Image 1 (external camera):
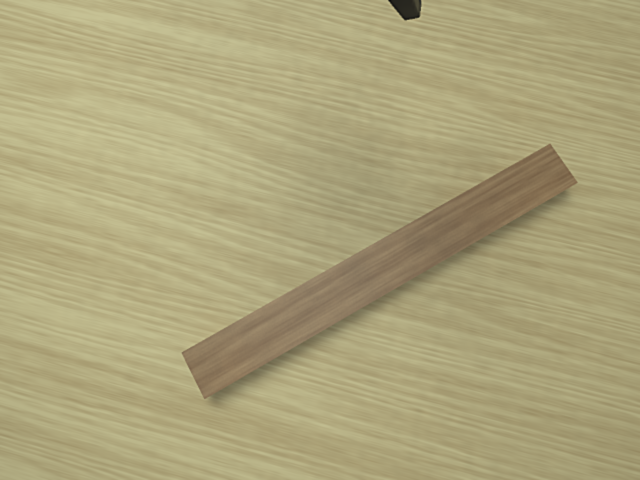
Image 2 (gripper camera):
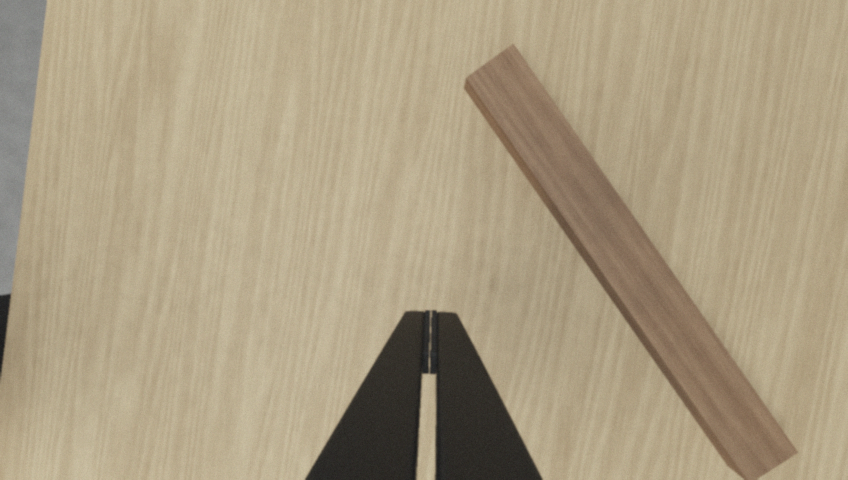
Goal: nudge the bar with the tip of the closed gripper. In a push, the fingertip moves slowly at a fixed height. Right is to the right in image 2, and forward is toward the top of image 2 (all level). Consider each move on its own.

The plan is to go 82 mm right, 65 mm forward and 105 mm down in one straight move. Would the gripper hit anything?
Yes

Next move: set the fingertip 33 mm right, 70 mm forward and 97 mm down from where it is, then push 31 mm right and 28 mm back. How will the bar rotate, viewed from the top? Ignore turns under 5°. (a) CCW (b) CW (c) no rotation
c

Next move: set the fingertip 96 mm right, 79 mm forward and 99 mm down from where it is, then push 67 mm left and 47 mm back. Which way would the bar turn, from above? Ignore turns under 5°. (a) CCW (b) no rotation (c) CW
a

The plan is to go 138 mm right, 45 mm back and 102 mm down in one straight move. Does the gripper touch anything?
Yes.

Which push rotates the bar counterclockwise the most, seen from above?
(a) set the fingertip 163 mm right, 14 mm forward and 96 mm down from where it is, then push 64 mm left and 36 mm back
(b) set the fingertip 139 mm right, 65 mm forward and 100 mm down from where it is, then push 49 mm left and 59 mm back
(b)

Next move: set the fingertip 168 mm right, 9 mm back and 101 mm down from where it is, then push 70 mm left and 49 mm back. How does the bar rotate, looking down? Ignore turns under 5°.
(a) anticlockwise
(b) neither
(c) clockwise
c

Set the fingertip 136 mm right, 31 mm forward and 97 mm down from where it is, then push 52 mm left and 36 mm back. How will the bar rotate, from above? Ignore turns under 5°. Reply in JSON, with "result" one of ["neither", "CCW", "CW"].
{"result": "CCW"}

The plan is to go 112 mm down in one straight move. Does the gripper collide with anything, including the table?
Yes.
